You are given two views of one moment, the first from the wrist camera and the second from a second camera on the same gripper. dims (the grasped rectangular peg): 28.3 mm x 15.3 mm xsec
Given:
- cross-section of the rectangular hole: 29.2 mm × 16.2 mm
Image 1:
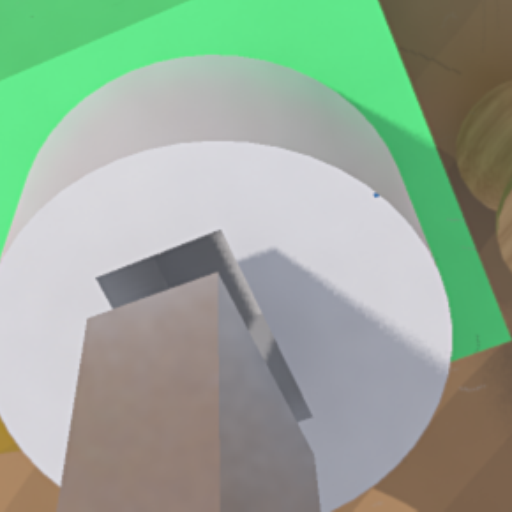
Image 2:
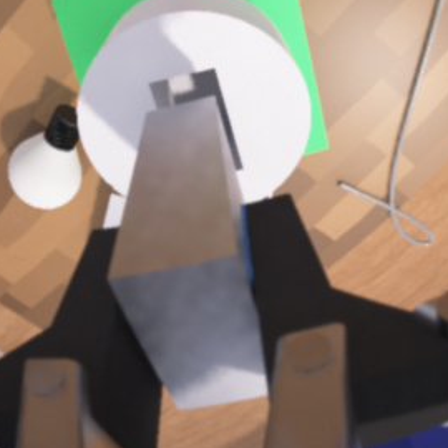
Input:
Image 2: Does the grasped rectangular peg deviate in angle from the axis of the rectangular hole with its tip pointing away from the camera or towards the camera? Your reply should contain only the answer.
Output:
away
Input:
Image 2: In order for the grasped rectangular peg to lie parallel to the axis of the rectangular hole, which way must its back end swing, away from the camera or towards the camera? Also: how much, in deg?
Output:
5 degrees away
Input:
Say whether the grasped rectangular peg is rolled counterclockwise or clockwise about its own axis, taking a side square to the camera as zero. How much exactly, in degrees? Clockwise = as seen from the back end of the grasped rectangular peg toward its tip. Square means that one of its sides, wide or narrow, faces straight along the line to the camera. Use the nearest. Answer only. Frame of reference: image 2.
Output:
14 degrees counterclockwise
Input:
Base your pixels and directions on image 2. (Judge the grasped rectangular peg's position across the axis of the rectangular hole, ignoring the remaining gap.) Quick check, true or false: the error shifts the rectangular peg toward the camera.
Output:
False
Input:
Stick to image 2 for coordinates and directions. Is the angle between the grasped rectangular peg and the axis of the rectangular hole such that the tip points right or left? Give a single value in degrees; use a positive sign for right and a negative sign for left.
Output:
-1
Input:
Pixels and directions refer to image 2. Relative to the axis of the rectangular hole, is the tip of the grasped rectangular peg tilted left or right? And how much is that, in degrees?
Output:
1 degree left
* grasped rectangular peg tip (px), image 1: (204, 389)
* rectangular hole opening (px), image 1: (207, 349)
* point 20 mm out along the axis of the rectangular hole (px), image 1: (208, 461)
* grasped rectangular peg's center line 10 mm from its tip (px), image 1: (204, 456)
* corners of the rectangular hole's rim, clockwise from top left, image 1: (95, 277), (220, 229), (313, 417), (194, 458)
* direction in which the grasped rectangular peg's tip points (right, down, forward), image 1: [0.01, -0.46, 0.89]
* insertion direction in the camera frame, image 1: [0.00, -0.37, 0.93]
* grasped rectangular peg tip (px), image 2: (197, 160)
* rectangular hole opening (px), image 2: (197, 128)
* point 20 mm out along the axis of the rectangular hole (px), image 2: (197, 173)
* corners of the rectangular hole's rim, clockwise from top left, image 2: (148, 83), (215, 67), (244, 169), (182, 183)
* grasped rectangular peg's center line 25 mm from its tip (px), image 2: (199, 220)
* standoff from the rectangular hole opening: 10.9 mm
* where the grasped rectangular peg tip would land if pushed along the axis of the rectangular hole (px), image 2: (197, 137)
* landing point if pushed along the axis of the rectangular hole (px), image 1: (204, 333)
